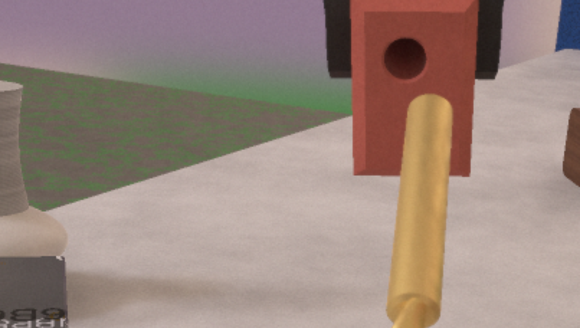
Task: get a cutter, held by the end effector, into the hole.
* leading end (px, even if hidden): [430, 110]
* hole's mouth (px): [405, 59]
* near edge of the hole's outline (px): [404, 38]
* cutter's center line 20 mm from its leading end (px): [421, 211]
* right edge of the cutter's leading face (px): [448, 110]
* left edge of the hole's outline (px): [384, 60]
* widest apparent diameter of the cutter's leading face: 36 px
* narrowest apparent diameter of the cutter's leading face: 29 px
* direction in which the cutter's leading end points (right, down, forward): [0.08, -0.75, 0.66]
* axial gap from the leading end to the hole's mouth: 24 mm
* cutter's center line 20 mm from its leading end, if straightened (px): [433, 169]
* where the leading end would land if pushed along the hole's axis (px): [427, 55]
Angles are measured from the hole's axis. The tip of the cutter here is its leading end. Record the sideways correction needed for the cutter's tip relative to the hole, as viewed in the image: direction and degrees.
Left, 4°
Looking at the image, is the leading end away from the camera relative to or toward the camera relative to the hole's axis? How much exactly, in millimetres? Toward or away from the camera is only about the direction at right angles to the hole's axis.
1 mm toward
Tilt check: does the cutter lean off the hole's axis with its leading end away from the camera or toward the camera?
toward
